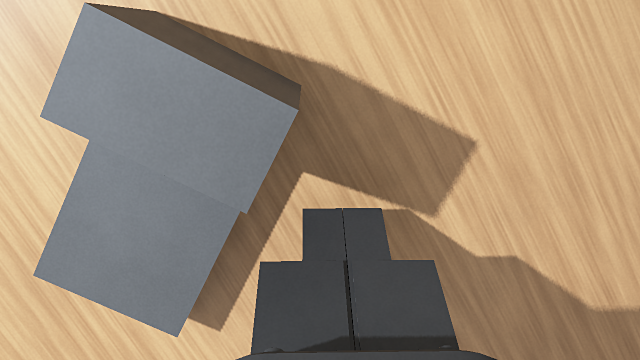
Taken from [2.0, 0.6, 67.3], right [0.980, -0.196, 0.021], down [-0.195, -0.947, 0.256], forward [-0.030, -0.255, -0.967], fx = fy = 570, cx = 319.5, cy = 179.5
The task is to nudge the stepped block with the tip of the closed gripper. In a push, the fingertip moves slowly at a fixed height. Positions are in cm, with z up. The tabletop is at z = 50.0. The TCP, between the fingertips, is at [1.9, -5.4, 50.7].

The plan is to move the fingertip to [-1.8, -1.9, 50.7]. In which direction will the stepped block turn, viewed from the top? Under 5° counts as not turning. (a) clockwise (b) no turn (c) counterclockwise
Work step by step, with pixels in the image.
The push goes from [341, 226] to [198, 140].
In the image, it goes mostly left.
The center of mass is at [176, 145]. Projected to the push's height, it's at [186, 137].
The push's line passes through the center of mass.
Pushing left, through the center of mass, slides it with almost no turn.
Answer: b

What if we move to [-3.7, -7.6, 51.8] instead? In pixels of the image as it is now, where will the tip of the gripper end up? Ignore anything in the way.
[177, 344]
